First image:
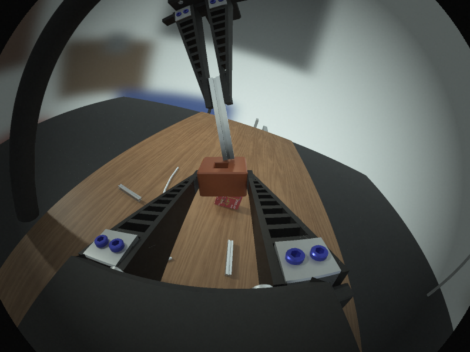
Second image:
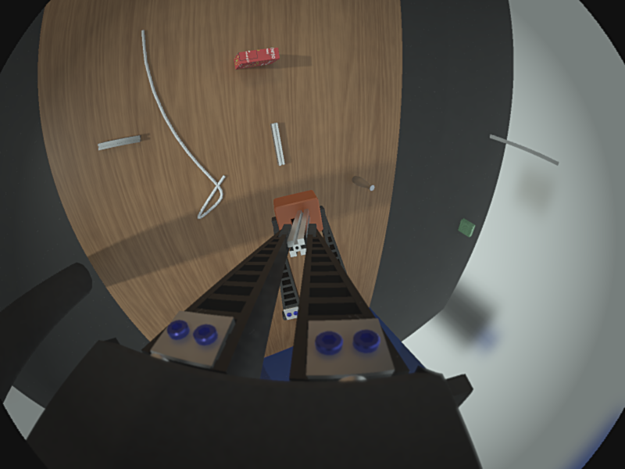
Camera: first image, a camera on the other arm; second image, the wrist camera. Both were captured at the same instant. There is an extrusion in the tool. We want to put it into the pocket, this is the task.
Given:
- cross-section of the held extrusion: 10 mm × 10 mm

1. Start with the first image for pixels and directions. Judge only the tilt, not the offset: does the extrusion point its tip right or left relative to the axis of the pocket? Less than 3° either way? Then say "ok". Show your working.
Tip at (229, 158)
50 mm back along its center line: (219, 104)
If it were straight, that would be at (228, 102)
The difference has a component of 9.0 px left
At about 1.19 px/mm, that's 9.0 / 1.19 = 7.6 mm
Its rear end leans asin(7.6 / 50) = 9° that way, so its tip points right
=> Right
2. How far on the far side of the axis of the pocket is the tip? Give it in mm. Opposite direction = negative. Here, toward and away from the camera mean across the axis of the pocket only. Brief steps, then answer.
The first image: tip at (229, 158), pocket at (221, 164)
The second image: tip at (304, 214), pocket at (298, 223)
Let g be the gap along the axis, d the offset away from the first image's camera, and s the offset to the right in the first image
s ≈ 7.1 mm
In the first image it looks 5.2 mm out along the axis: 0.92 g + 0.4 d - 0.01 s = 5.2
In the second image it looks -6.1 mm out along the axis: 0.48 g - 0.88 d - 0.02 s = -6.1
Solving: g = 2.3 mm, d = 8.0 mm
=> +8.0
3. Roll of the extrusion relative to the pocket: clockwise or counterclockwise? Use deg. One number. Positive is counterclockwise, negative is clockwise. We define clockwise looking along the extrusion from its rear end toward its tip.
+2
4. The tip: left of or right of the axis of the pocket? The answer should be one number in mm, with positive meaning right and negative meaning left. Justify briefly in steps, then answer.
Tip at (229, 158), pocket at (221, 164)
Gap along the axis ≈ 2.2 mm
Pushed straight in, it lands at (229, 161)
Its miss has a component of 8.1 px right
Scale that way ≈ 1.13 px/mm
Offset = 8.1 / 1.13 = 7.2 mm
=> +7.2
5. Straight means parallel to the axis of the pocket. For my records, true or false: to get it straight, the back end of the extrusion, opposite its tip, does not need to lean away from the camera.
True
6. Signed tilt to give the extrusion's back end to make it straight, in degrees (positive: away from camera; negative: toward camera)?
-14°
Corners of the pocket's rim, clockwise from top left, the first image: (215, 162), (228, 162), (227, 167), (213, 167)
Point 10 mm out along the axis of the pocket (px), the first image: (220, 154)
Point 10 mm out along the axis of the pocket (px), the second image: (300, 228)
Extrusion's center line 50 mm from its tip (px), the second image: (300, 233)
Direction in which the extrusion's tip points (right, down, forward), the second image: [0.01, -0.34, 0.94]
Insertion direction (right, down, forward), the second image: [-0.20, -0.51, 0.84]
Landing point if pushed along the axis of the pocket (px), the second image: (303, 213)
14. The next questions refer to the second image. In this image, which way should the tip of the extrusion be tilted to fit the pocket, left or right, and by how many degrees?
Left, 9 degrees
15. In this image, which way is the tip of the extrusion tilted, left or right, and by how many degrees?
Right, 9 degrees
